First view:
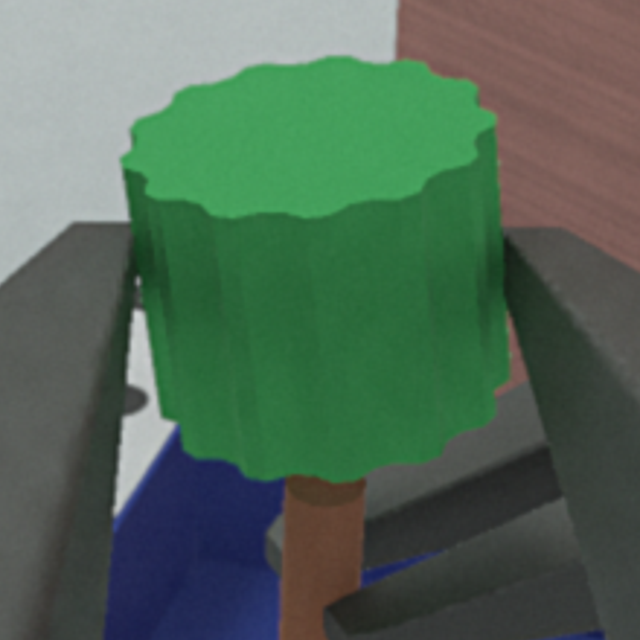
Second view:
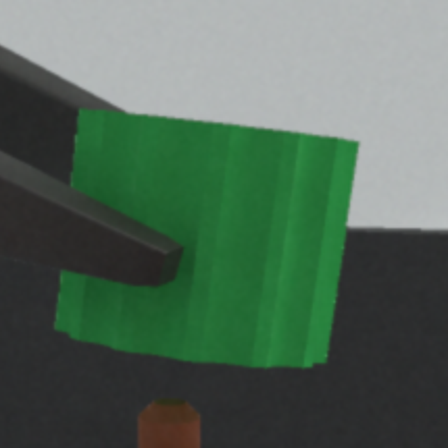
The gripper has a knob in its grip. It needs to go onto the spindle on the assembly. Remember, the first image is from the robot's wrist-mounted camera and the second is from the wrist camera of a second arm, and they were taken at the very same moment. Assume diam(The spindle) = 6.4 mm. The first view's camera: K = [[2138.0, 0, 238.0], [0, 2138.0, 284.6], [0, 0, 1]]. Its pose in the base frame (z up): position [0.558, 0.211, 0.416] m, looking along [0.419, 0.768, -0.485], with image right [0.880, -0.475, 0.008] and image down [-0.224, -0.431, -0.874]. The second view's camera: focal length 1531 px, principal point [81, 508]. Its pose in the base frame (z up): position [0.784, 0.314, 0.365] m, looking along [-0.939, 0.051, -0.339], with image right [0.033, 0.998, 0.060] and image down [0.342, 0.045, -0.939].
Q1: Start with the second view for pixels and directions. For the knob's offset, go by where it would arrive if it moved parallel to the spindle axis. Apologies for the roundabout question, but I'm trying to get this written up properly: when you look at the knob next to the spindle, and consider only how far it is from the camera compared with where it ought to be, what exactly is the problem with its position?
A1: It's too close to the camera

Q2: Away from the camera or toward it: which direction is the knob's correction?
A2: Away from the camera.

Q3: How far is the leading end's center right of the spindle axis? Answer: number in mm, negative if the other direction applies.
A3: 1.9

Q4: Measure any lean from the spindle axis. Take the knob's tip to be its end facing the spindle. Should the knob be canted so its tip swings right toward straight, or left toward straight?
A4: Right

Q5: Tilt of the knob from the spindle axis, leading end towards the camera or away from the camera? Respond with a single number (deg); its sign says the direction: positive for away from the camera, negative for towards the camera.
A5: -5

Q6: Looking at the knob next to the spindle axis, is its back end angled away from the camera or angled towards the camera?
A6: Away
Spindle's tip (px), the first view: [326, 466]
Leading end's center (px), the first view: [333, 382]
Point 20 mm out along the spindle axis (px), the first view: [337, 250]
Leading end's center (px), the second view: [190, 343]
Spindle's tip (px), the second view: [169, 401]
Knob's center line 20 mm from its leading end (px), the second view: [216, 142]
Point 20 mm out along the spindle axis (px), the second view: [173, 207]
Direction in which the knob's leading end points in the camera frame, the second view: [-0.11, 0.97, 0.23]
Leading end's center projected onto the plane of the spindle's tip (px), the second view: [188, 405]
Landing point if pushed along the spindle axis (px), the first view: [329, 449]
